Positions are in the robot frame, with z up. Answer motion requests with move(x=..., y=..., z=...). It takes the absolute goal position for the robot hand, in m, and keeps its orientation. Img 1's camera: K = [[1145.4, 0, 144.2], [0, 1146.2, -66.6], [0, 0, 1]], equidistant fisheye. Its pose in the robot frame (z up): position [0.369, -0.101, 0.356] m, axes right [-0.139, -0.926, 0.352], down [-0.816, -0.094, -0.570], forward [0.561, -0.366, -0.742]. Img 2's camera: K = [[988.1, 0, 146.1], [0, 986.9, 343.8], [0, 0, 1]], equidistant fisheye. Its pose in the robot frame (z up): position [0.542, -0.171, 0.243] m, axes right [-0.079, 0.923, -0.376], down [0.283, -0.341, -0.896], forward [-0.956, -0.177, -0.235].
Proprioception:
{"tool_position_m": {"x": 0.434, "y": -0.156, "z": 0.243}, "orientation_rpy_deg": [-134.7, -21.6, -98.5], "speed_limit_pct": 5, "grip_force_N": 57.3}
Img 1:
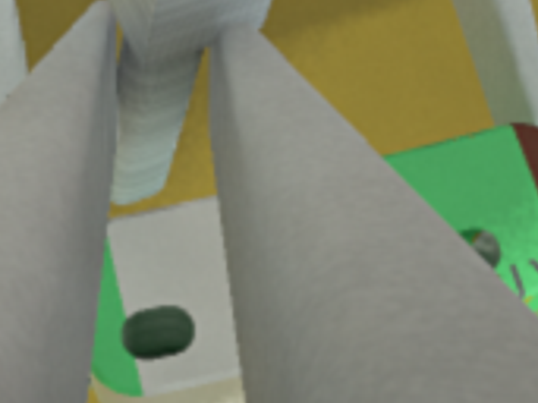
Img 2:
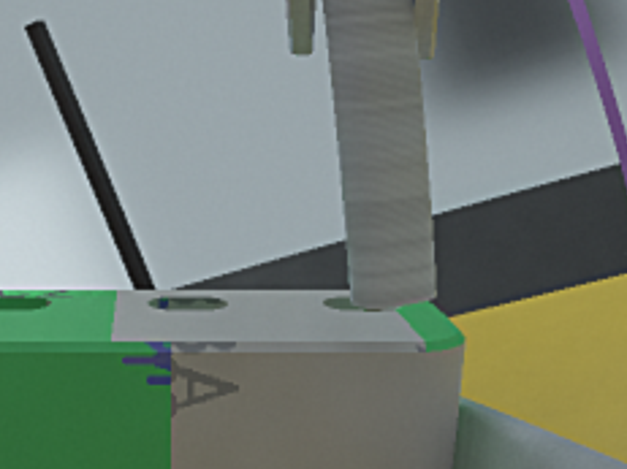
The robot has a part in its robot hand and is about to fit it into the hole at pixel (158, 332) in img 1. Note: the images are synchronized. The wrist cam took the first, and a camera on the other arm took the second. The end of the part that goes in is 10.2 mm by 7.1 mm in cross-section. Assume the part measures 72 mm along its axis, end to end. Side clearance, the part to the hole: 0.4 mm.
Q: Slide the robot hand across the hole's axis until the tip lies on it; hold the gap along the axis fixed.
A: move(x=0.412, y=-0.156, z=0.243)
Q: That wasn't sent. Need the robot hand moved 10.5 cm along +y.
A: move(x=0.434, y=-0.051, z=0.243)
